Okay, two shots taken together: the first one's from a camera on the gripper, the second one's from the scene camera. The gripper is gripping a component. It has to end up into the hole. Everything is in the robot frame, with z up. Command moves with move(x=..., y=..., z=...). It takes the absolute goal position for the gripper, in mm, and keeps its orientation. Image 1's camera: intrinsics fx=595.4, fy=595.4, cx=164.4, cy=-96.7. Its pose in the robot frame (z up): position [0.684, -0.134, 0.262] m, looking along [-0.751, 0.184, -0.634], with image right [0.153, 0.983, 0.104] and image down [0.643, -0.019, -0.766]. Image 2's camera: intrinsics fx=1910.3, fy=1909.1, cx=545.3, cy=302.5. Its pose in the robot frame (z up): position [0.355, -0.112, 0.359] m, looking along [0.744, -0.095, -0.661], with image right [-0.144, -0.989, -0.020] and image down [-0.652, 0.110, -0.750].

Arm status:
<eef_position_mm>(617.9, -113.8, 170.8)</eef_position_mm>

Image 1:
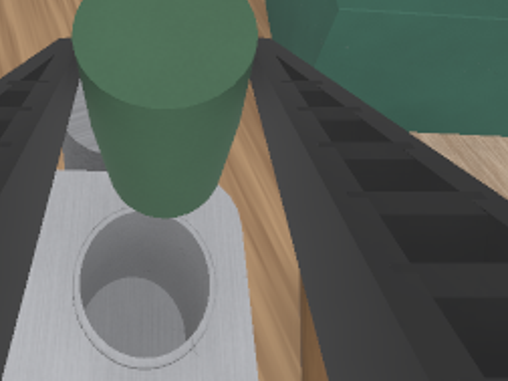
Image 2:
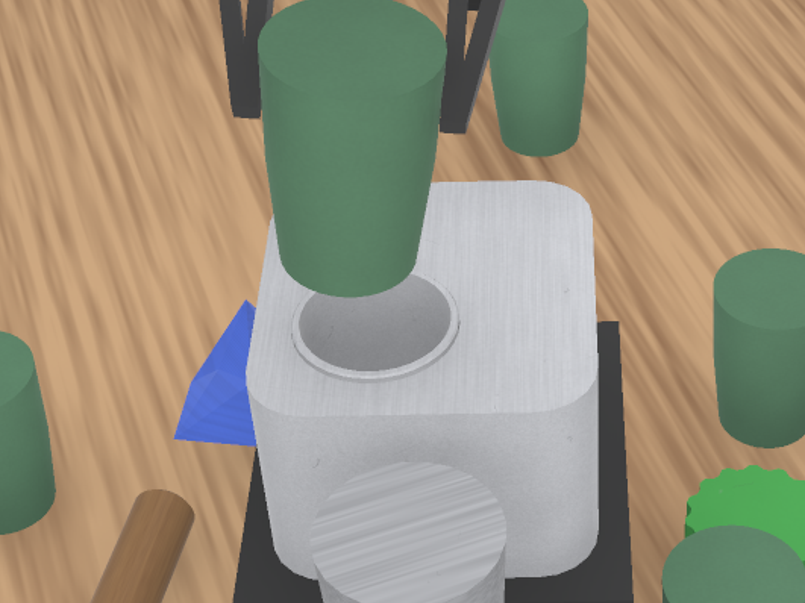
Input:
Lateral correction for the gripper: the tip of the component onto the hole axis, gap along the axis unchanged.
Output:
move(x=631.2, y=-117.4, z=170.8)
